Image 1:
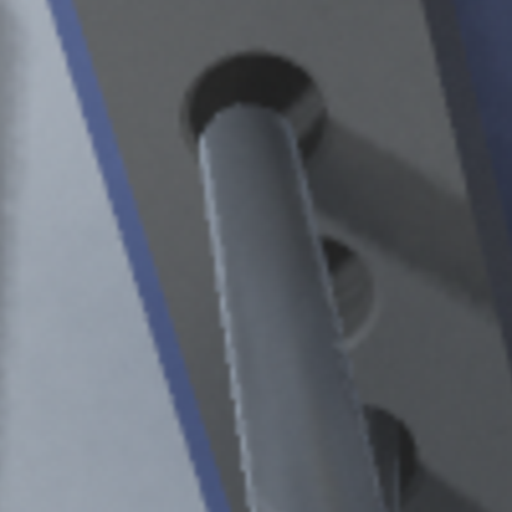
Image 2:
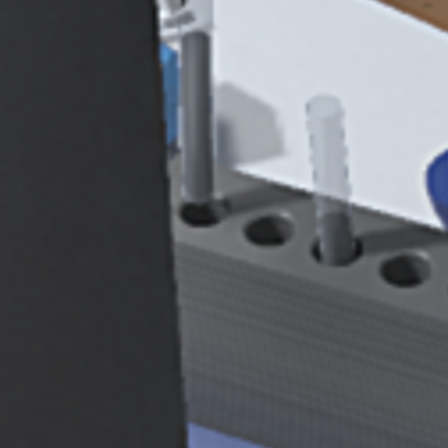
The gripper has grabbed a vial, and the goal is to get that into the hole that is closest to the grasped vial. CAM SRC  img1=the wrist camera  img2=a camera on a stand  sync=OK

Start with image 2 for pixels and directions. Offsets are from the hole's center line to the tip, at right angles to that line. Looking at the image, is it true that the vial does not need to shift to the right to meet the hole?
No
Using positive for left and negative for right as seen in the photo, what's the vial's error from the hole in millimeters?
+0.9 mm
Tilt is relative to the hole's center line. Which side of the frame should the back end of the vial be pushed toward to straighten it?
Left
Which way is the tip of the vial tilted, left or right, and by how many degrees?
Left, 6 degrees
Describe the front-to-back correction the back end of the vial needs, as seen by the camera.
Leaning toward the camera
